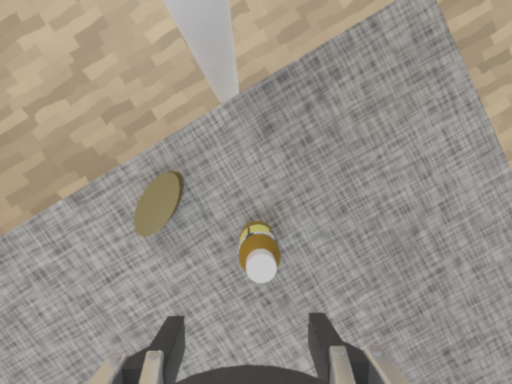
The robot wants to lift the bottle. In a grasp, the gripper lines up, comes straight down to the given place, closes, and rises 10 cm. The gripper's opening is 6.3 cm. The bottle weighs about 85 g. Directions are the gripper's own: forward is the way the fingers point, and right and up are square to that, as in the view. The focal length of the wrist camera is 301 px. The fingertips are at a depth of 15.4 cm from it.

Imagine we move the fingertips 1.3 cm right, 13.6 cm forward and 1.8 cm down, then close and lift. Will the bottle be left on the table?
No

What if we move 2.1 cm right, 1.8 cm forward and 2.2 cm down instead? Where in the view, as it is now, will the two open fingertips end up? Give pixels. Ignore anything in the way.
(228, 347) and (336, 344)

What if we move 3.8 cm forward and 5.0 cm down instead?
(199, 367) and (294, 364)

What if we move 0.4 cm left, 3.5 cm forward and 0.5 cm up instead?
(188, 291) and (289, 289)

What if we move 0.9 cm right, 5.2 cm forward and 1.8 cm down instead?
(214, 311) and (305, 308)
